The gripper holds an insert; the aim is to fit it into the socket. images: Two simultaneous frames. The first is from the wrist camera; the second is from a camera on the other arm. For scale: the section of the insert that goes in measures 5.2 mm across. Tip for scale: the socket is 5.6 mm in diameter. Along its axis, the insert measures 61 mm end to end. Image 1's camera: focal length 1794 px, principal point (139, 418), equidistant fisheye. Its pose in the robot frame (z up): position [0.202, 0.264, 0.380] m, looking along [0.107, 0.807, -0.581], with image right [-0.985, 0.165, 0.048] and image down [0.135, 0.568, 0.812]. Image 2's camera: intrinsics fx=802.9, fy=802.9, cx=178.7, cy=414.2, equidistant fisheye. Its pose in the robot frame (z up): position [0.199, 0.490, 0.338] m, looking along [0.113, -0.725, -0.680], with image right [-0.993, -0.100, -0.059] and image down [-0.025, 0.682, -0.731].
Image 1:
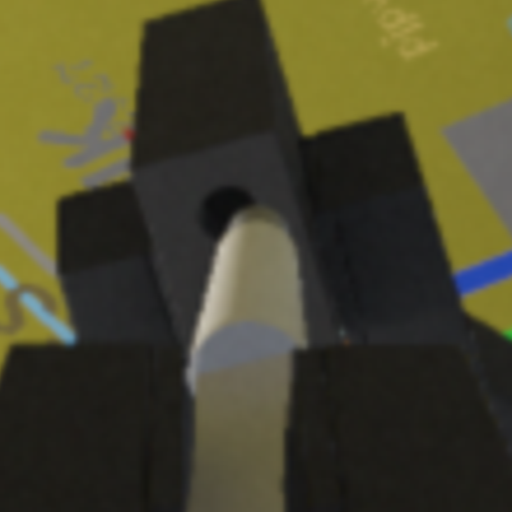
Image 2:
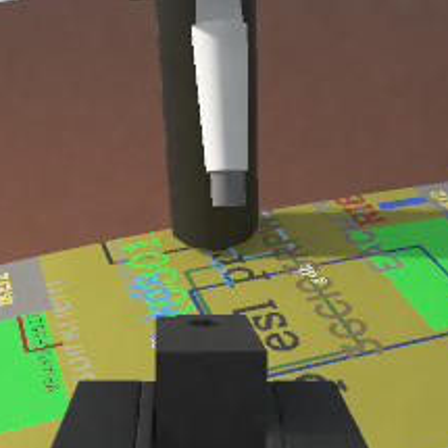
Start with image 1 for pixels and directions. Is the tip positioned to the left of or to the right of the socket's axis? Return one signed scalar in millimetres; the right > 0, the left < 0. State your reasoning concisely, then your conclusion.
Tip at (259, 234), socket at (229, 214)
Gap along the axis ≈ 17.5 mm
Pushed straight in, it lands at (253, 161)
Its miss has a component of 26.4 px to the right
Scale that way ≈ 10.5 px/mm
Offset = 26.4 / 10.5 = 2.5 mm
Answer: 2.5
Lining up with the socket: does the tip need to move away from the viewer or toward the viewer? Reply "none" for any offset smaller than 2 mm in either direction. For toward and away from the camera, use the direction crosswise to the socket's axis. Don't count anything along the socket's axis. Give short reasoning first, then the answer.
Image 1: tip at (259, 234), socket at (229, 214)
Image 2: tip at (229, 206), socket at (207, 322)
Let g be the gap along the axis, d the offset away from image 1's camera, and s the offset to the right in image 1
s ≈ 2.5 mm
In image 1 it looks 1.8 mm out along the axis: 0.38 g + 0.92 d - 0.02 s = 1.8
In image 2 it looks 18.1 mm out along the axis: 0.98 g - 0.18 d - 0.03 s = 18.1
Solving: g = 17.6 mm, d = -5.3 mm
Answer: away
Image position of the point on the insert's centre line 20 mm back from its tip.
(252, 328)
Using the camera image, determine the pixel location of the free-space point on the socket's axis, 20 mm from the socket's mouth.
(233, 303)
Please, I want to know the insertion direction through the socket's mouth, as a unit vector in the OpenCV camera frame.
[0.03, -0.48, 0.87]
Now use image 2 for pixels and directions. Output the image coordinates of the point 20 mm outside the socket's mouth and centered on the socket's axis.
(207, 190)
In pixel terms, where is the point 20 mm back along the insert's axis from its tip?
(222, 78)
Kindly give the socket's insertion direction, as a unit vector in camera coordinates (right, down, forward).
[0.01, 0.96, 0.30]
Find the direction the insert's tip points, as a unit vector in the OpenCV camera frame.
[0.05, 0.97, 0.25]
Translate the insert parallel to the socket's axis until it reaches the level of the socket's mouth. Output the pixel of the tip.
(229, 317)
